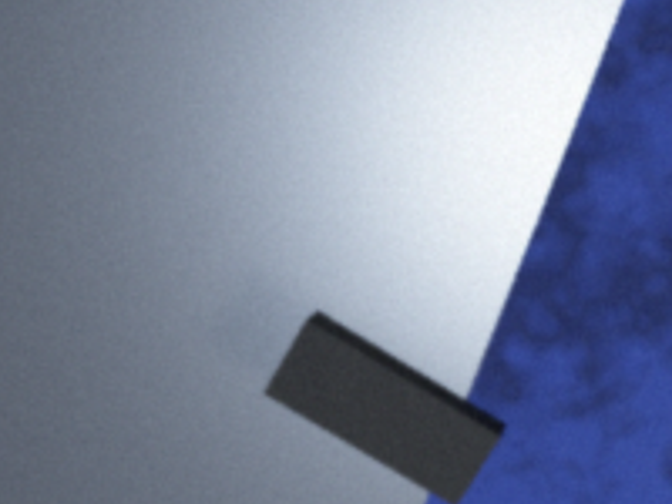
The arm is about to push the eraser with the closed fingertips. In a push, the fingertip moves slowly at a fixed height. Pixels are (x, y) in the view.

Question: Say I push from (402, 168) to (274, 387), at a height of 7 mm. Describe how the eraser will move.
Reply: It slides, and turns counterclockwise by about 35° (seen from above).
